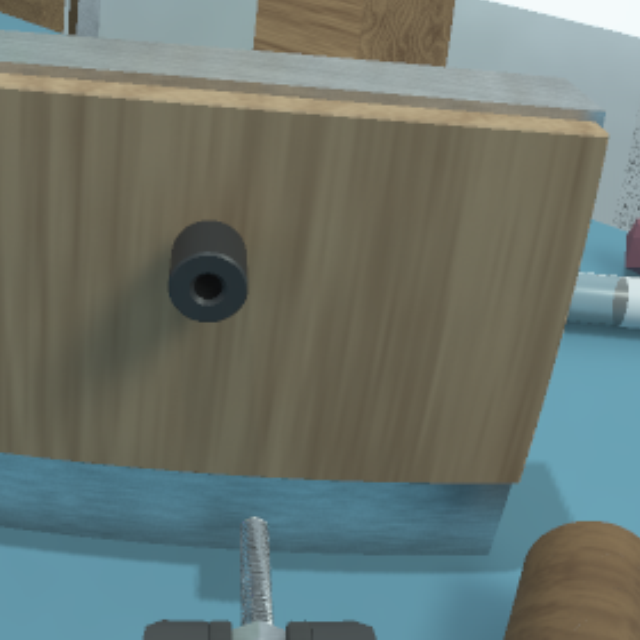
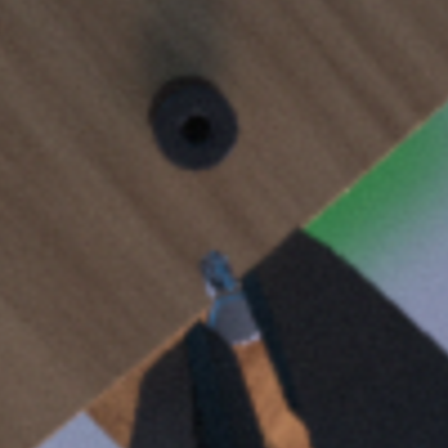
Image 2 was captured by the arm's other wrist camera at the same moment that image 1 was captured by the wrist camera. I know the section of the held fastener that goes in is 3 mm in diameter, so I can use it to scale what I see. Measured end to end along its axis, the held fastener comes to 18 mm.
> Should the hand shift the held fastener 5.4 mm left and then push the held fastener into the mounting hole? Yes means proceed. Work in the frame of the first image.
Yes. It's already straight, so go ahead.
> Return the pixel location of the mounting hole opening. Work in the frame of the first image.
[208, 289]
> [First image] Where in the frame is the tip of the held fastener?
[254, 527]
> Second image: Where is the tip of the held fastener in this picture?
[213, 264]
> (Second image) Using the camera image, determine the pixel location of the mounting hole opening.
[196, 130]
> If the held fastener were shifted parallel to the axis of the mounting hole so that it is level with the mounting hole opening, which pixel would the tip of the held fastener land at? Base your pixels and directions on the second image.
[169, 157]
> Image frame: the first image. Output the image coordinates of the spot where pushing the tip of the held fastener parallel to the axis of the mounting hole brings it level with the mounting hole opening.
[244, 290]
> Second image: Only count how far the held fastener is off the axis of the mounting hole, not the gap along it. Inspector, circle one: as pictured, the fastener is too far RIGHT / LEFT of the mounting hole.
Left
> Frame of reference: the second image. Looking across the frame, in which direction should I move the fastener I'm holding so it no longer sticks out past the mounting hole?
To the right.
